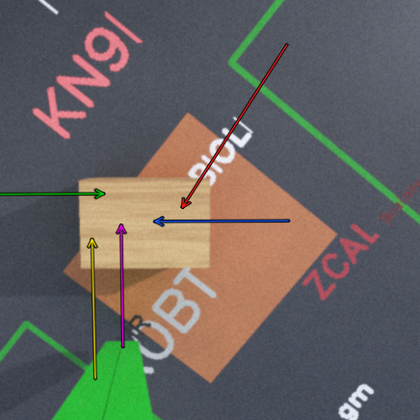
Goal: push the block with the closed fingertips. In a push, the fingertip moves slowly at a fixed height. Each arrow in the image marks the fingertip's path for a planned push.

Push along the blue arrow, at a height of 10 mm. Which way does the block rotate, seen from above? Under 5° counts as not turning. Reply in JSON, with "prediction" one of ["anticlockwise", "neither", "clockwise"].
{"prediction": "neither"}

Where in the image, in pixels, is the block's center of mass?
(145, 220)

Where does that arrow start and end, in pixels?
From (288, 220) to (155, 221)
